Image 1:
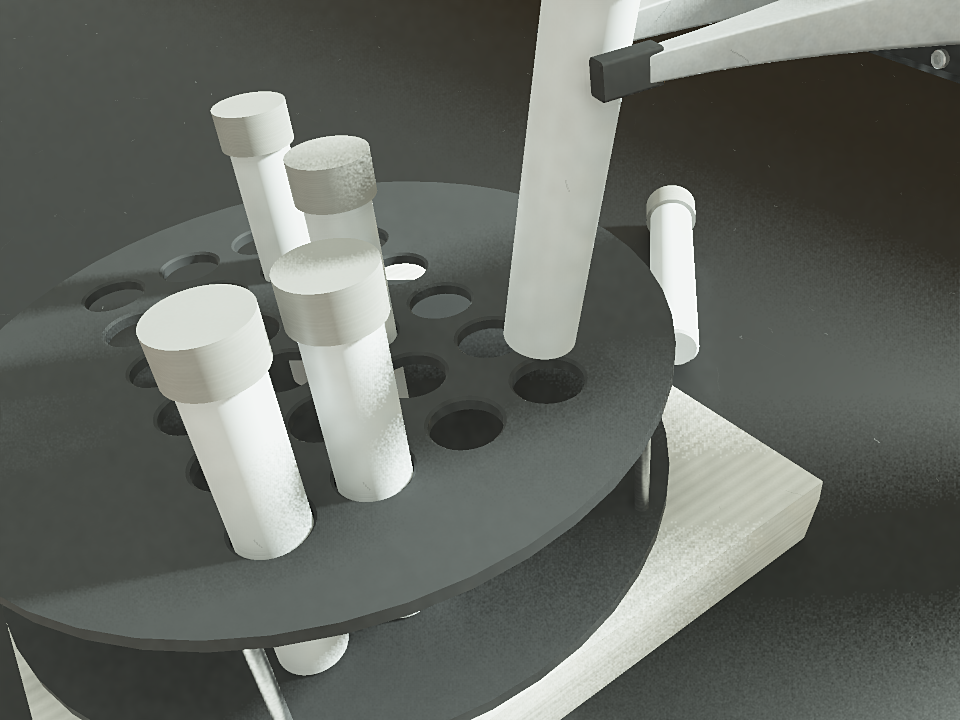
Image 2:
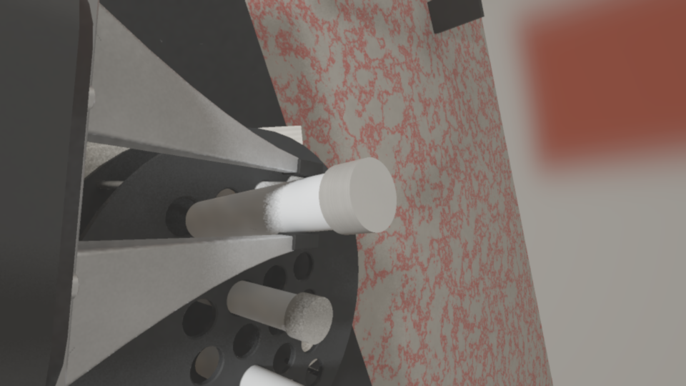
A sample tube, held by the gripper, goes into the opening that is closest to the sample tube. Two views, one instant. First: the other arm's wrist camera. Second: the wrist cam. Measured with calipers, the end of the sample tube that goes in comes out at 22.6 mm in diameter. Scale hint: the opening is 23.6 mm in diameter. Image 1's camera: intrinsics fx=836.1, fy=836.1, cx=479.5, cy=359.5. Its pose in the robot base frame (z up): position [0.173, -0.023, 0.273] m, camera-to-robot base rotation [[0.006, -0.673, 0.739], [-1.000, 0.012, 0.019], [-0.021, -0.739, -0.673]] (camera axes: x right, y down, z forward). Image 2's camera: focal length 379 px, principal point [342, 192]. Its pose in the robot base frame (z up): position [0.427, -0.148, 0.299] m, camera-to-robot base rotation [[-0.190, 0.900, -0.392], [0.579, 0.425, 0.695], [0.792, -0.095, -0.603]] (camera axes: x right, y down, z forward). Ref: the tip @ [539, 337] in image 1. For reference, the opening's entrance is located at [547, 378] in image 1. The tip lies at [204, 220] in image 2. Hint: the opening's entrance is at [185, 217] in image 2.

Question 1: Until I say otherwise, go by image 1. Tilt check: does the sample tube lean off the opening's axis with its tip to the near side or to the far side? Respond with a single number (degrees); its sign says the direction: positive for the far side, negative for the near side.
5

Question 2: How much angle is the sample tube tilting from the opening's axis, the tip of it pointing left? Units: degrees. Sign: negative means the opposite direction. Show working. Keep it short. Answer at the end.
Tip at [539, 337]
50 mm back along its center line: [560, 198]
If it were straight, that would be at [529, 190]
The difference has a component of 30.0 px right
At about 3.65 px/mm, that's 30.0 / 3.65 = 8.2 mm
Its back end leans asin(8.2 / 50) = 9° that way, so its tip points left
Final answer: 9

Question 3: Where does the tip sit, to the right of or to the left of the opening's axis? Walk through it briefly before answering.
Tip at [539, 337], opening at [547, 378]
Gap along the axis ≈ 16.3 mm
Pushed straight in, it lands at [541, 378]
Its miss has a component of 6.1 px left
Scale that way ≈ 3.1 px/mm
Offset = 6.1 / 3.1 = 2.0 mm
Final answer: left
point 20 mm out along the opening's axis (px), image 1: [544, 327]
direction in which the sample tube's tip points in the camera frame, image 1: [-0.07, 0.74, 0.67]
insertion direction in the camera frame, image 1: [0.09, 0.80, 0.59]
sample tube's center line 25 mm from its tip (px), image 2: [227, 217]
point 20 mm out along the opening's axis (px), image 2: [205, 219]
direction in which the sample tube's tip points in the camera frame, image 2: [-0.74, 0.12, 0.67]
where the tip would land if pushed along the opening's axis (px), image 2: [187, 218]

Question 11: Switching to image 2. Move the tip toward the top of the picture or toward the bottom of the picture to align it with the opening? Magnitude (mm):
up, 0.6 mm
